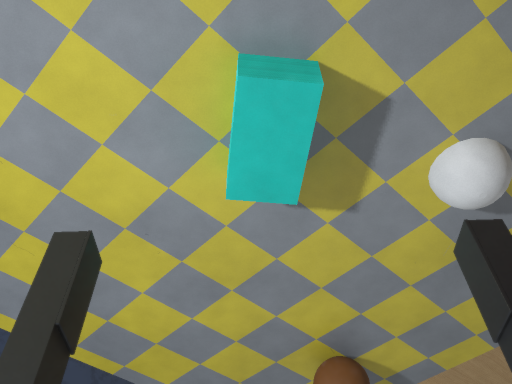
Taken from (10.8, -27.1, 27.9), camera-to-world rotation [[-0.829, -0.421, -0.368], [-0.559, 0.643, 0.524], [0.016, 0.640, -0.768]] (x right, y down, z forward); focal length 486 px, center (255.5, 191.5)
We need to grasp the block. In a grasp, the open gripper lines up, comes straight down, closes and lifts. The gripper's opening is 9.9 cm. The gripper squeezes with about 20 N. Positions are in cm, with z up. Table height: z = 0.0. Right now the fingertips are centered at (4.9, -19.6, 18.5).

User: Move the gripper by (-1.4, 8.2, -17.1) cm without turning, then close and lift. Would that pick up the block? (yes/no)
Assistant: no
